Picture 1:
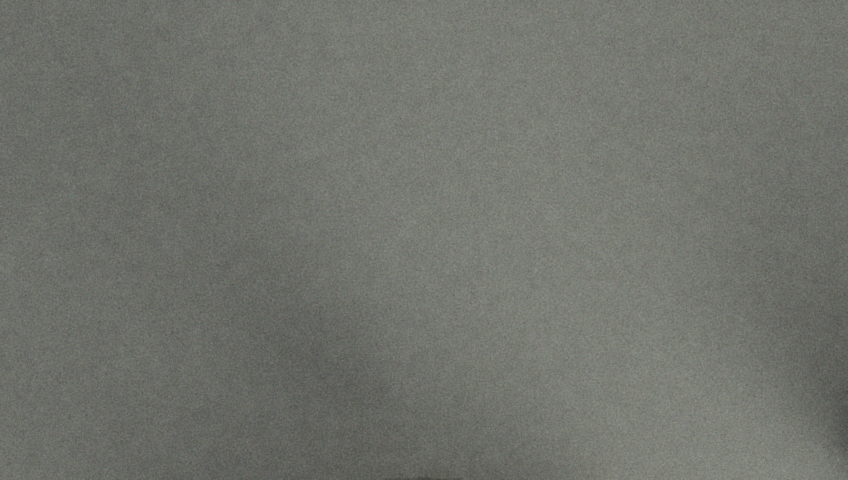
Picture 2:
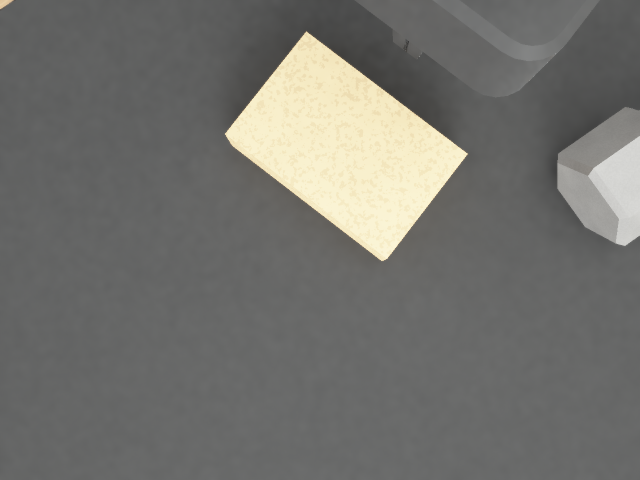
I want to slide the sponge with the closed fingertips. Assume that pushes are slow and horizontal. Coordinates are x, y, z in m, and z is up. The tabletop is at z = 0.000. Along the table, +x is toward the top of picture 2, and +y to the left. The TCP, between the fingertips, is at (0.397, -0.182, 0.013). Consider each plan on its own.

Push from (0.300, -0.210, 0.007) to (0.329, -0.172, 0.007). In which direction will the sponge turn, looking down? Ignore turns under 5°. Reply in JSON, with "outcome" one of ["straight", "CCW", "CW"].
{"outcome": "straight"}

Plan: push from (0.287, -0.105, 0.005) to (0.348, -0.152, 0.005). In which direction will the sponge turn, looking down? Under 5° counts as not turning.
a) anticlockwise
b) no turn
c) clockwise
b

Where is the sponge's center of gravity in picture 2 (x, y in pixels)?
(345, 149)

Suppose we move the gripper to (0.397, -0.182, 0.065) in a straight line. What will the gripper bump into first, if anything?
Nothing

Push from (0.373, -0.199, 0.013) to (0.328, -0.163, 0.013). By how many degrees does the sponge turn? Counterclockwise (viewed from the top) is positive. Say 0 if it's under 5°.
-27

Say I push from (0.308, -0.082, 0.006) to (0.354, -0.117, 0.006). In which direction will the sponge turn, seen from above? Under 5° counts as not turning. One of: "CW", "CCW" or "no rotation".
CW

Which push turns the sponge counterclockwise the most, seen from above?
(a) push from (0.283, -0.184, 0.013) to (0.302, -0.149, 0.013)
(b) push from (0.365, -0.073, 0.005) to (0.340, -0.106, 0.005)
(b)

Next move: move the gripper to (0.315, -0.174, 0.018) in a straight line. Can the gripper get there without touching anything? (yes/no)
no

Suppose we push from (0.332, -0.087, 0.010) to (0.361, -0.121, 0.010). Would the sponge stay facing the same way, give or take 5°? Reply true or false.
false
